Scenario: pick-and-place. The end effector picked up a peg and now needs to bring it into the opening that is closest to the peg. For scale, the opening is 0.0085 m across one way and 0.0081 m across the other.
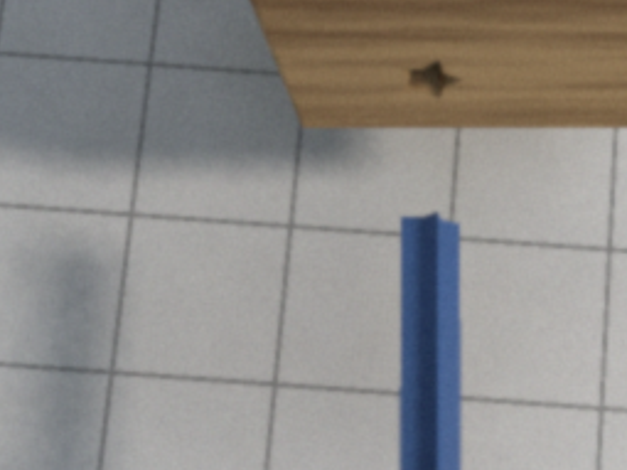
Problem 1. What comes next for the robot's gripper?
It's lined up and straight, so slide it straight in.
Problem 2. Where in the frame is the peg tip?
x=427, y=223
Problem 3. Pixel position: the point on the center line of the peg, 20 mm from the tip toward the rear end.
x=428, y=380
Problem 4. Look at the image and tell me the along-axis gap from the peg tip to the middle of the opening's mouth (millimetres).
19
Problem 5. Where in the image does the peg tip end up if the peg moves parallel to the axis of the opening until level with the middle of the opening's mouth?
x=427, y=80
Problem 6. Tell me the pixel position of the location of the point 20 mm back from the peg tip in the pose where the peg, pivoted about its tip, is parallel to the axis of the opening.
x=428, y=380
